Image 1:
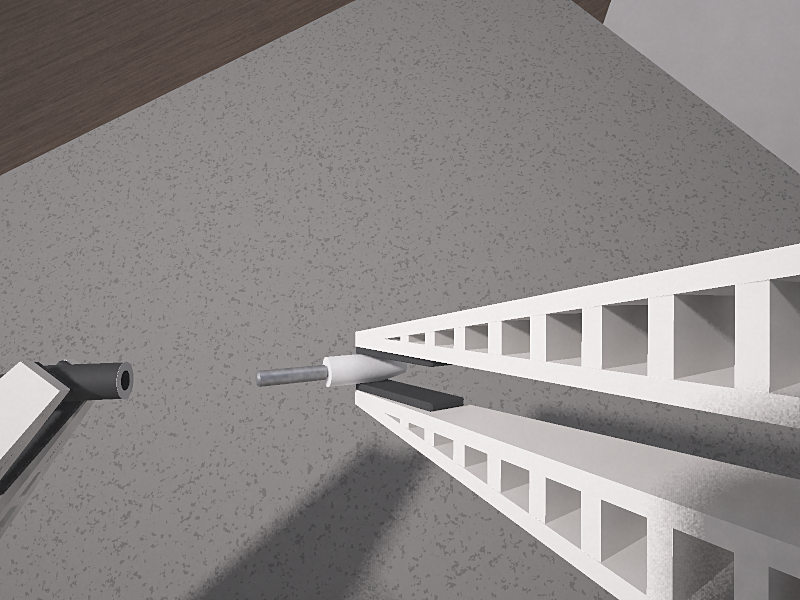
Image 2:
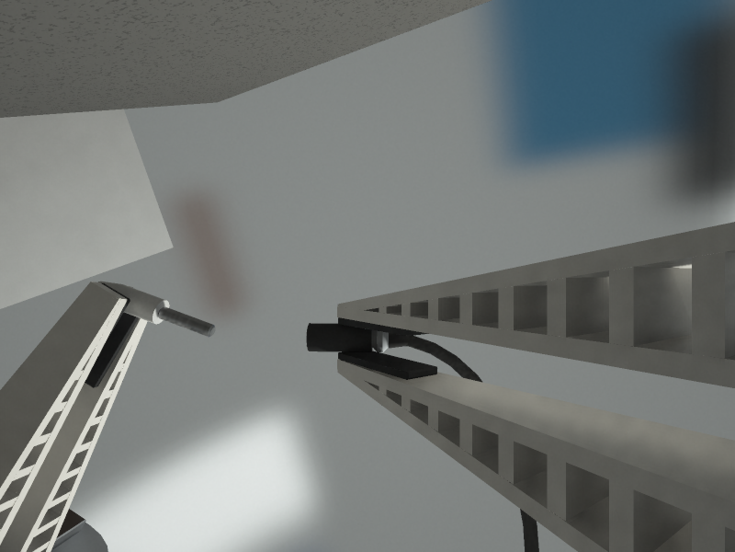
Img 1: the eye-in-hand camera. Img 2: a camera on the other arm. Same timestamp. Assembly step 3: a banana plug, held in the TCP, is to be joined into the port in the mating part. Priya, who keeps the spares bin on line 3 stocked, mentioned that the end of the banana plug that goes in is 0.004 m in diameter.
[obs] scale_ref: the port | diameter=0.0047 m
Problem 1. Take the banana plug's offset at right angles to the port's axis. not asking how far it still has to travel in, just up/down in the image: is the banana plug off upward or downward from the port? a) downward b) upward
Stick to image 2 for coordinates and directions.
b
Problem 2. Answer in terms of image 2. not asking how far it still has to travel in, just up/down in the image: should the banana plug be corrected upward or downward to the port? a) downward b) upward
a
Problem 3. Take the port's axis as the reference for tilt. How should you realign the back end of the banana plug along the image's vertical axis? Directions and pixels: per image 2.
Tilt it down
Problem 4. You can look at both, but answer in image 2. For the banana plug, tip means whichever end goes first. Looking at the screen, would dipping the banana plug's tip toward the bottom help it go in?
No
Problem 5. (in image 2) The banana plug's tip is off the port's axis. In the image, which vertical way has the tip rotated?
Down
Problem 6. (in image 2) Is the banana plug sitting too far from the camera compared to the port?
No
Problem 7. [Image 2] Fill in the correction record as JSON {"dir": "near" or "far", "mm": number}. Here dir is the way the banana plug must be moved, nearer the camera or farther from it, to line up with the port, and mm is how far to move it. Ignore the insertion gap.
{"dir": "far", "mm": 1}
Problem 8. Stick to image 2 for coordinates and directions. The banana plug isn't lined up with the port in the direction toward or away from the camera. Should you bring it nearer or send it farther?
Farther
